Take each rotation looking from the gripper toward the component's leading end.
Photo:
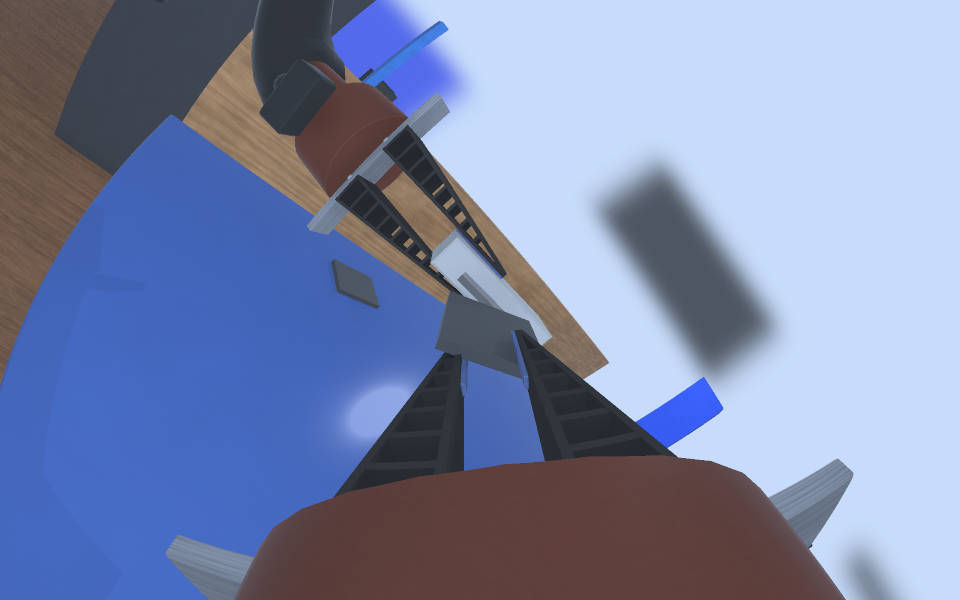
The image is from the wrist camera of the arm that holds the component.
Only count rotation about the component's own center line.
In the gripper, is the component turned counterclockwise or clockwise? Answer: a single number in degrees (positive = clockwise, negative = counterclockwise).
28.6
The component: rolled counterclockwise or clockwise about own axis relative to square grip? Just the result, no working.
Clockwise
